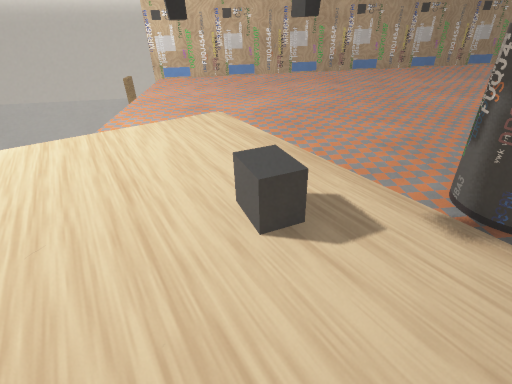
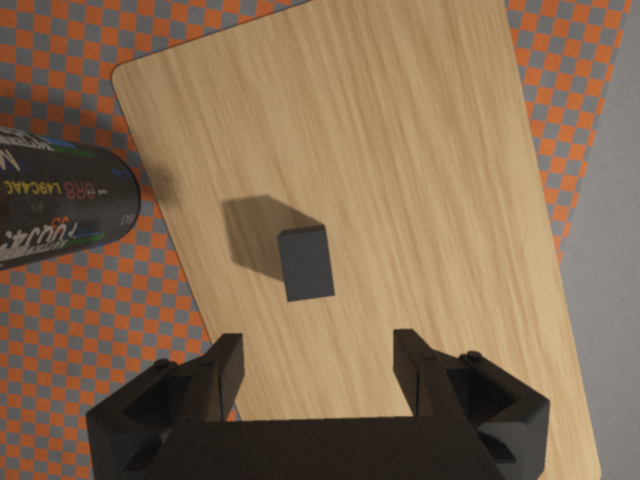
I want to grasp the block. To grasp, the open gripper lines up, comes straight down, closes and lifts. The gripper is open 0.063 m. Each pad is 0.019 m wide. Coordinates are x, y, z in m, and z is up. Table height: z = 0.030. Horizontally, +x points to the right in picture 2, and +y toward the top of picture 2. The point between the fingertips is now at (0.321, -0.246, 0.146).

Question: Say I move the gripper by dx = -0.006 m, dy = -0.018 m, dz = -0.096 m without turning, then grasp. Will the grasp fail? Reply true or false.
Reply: true

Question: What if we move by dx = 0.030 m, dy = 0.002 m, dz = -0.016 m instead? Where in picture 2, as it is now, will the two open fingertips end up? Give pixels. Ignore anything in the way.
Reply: (315, 332) and (448, 328)

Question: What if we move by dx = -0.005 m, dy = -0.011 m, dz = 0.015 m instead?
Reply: (223, 401) and (388, 397)

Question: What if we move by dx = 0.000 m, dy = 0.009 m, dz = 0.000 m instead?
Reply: (243, 334) and (393, 330)

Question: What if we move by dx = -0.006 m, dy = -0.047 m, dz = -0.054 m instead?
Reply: (255, 383) and (359, 380)

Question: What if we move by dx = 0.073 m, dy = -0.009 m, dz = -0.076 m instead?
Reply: (380, 309) and (474, 307)

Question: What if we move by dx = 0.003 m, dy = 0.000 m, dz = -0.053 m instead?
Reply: (268, 309) and (375, 306)
